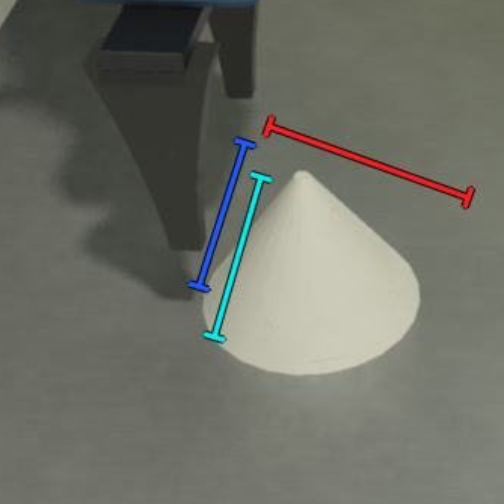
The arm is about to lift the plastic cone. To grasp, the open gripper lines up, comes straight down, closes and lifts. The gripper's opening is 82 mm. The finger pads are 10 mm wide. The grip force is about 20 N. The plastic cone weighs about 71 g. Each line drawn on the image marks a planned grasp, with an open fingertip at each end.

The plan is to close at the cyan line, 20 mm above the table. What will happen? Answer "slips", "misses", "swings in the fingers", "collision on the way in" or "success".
slips
